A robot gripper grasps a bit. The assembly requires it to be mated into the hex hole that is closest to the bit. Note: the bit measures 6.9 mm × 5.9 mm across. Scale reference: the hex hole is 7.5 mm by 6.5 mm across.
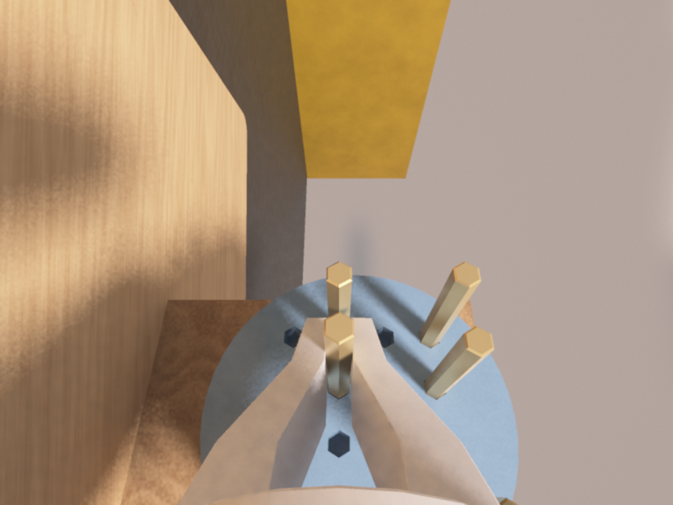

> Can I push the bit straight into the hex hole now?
Yes. It's lined up and straight, so guide it straight in.
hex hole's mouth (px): (338, 387)
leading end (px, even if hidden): (338, 387)
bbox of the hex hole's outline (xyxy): [328, 375, 349, 398]
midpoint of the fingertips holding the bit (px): (339, 349)
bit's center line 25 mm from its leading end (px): (338, 366)
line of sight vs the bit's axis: 12°
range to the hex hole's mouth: 13.4 cm

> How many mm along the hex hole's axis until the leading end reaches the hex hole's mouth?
Can't tell exactly from nearly end-on: roughly 0 to 11 mm. A side view would help.
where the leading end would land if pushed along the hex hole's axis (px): (338, 387)
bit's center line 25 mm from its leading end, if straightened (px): (338, 366)
